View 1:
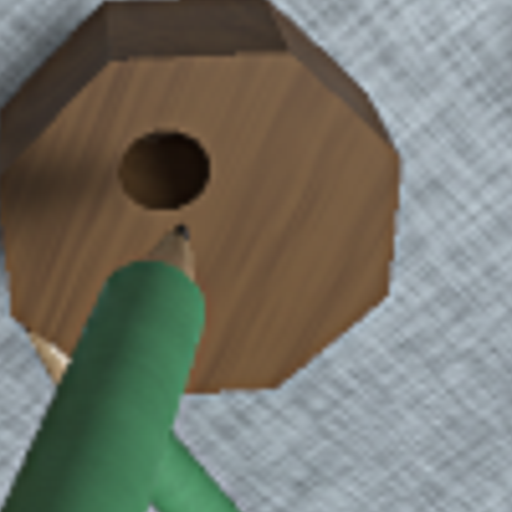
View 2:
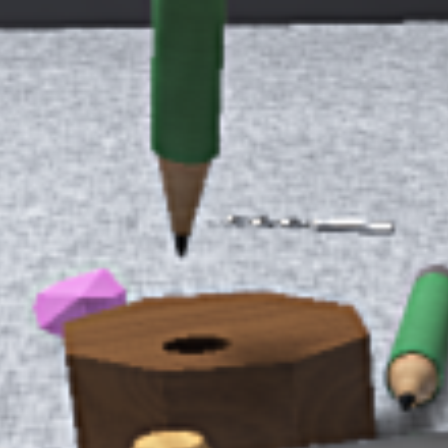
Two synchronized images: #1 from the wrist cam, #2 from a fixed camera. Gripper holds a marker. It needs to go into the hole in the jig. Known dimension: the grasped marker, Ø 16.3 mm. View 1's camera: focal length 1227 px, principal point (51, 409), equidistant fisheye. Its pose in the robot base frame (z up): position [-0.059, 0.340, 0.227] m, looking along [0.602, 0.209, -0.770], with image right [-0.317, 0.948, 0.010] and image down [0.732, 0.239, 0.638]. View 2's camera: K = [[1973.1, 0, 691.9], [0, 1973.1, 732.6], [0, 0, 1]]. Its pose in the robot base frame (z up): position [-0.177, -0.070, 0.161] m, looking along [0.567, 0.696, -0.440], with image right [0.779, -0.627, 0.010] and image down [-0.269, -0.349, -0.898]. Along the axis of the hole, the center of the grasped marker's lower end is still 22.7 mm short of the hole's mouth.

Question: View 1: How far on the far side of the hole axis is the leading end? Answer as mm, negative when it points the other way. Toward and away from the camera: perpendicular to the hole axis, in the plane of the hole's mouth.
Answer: -1

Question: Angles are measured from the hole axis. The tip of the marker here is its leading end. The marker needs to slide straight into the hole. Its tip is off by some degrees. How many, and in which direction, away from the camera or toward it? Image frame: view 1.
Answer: 8 degrees, away from the camera.

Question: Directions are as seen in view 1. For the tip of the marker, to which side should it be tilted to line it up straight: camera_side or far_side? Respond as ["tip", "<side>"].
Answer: ["tip", "camera_side"]

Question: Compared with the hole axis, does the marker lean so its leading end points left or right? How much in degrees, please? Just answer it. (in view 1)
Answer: Right, 14 degrees

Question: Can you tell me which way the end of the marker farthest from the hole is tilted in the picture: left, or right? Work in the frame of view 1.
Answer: Left
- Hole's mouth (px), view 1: (164, 171)
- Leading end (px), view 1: (182, 228)
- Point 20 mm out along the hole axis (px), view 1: (174, 226)
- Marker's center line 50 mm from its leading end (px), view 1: (122, 387)
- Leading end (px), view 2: (180, 256)
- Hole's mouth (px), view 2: (196, 344)
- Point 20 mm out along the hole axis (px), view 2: (188, 266)
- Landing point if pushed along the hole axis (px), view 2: (190, 345)
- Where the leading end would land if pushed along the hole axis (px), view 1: (170, 164)
